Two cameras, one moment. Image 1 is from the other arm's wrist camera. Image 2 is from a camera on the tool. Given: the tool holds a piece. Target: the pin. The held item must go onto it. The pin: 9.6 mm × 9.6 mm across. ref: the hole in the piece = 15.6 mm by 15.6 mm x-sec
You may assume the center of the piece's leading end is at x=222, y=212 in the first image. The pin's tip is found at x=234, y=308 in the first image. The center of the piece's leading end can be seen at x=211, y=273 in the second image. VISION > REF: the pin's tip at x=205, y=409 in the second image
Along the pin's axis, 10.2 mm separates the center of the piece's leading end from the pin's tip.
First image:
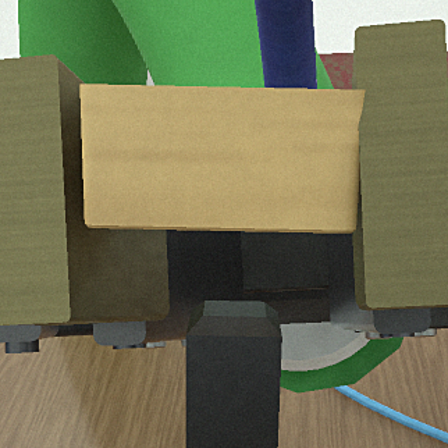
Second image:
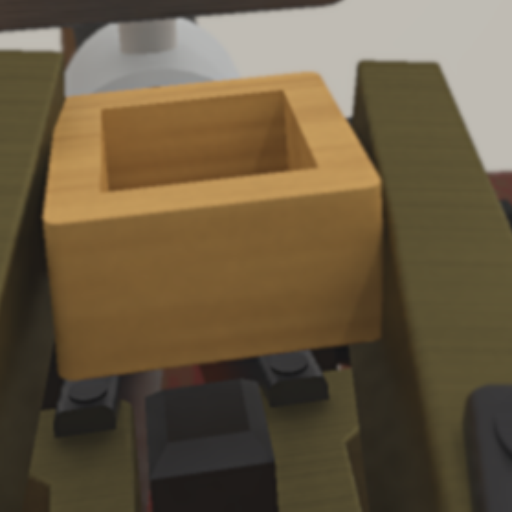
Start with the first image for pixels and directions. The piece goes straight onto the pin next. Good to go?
Yes. It's lined up and straight, so push it straight on.
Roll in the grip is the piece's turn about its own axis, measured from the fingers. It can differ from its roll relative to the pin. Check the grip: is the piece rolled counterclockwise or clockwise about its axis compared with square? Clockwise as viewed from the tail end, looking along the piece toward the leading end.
counterclockwise
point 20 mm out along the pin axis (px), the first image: x=239, y=109
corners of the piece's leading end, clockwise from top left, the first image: x=82, y=228, x=121, y=196, x=328, y=200, x=358, y=234
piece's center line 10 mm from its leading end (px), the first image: x=224, y=106
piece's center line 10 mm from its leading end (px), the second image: x=202, y=155
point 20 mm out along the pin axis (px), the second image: x=187, y=171
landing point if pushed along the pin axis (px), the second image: x=219, y=390
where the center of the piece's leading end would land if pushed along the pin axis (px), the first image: x=221, y=313
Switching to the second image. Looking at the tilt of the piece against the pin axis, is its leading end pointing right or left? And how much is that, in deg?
0°
